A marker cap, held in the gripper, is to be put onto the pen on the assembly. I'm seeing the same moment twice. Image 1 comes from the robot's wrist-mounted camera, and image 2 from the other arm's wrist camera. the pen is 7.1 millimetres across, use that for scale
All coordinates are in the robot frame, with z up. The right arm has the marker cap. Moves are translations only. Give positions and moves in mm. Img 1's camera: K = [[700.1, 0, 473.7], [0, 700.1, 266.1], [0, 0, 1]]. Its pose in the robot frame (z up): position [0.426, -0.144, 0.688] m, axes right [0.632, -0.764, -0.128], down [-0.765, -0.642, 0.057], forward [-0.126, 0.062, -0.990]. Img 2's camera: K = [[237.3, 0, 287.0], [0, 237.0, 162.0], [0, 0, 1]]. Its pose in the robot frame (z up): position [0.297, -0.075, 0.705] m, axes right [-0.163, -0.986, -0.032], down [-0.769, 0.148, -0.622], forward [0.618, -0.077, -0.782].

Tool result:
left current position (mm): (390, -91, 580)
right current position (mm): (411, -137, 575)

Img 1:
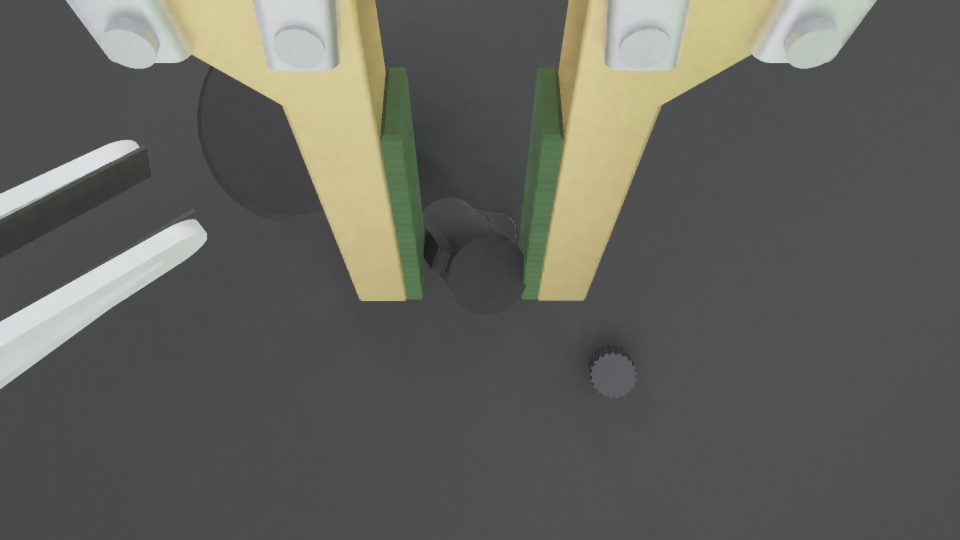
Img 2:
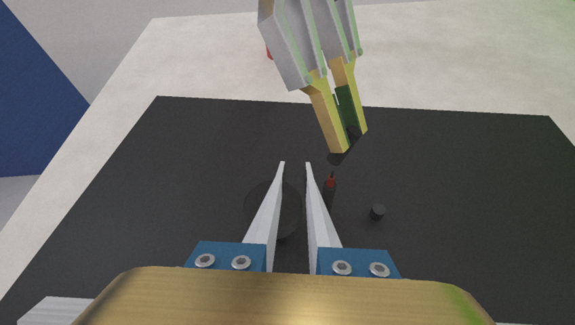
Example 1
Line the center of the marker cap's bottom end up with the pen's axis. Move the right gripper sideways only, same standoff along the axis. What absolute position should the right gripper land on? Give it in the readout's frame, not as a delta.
(410, -138, 575)
